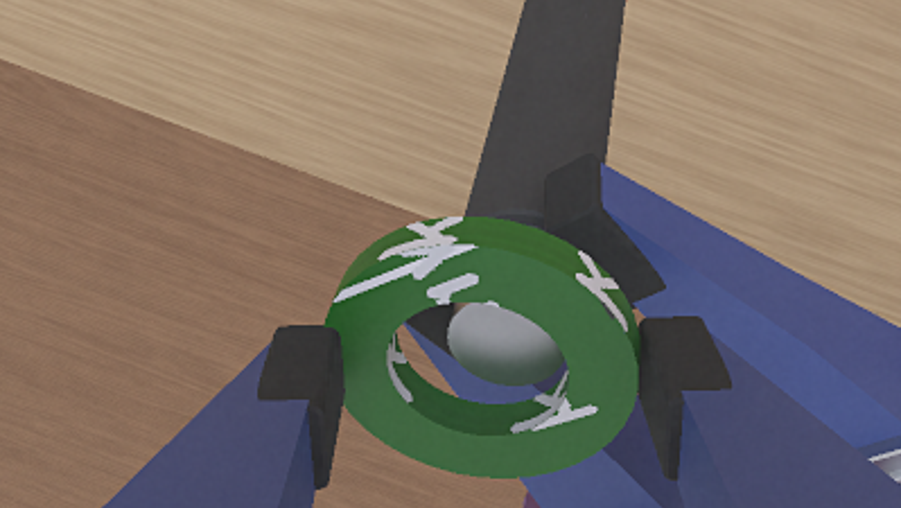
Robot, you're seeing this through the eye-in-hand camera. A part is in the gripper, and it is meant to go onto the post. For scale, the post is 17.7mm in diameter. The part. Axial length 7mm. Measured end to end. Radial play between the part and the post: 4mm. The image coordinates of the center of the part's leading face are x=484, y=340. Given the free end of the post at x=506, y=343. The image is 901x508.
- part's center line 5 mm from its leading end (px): x=478, y=364
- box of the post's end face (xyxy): [447, 297, 566, 386]
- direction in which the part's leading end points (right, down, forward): [0.17, -0.64, 0.75]
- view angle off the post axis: 43°
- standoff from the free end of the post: 2.2 mm
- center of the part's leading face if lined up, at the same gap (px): x=504, y=353
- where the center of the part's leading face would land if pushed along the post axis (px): x=486, y=330
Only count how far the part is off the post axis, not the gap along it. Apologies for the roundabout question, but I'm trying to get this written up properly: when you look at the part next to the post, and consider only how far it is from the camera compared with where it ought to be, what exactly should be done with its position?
Move it farther from the camera
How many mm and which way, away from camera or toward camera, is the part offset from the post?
1.6 mm toward the camera.
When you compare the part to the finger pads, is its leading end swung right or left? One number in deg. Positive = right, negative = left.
10
